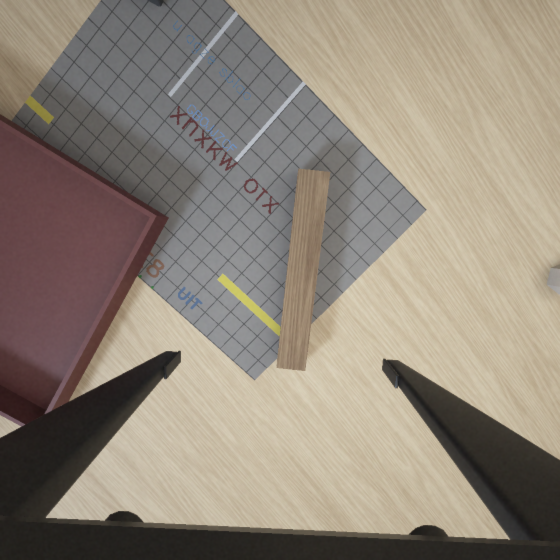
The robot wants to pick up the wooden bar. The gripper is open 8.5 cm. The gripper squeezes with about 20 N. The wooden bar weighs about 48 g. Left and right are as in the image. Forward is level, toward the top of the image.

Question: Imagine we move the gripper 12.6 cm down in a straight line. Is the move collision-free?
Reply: Yes
